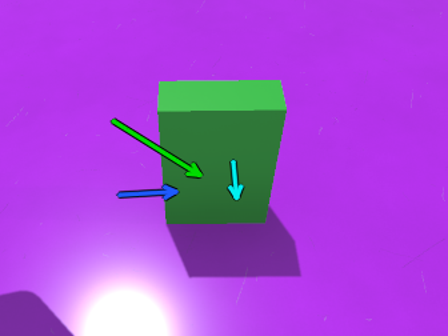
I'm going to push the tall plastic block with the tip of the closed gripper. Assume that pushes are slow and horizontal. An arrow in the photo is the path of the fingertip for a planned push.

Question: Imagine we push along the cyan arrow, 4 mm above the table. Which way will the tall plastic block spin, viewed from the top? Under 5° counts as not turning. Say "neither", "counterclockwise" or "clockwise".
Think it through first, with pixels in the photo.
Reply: The push goes from (233, 161) to (236, 197).
In the photo, it goes mostly down.
The center of mass is at (217, 159). Projected to the push's height, it's at (215, 203).
The push's line passes right of the center of mass.
Pushing down, right of the center of mass, turns it clockwise.
Answer: clockwise
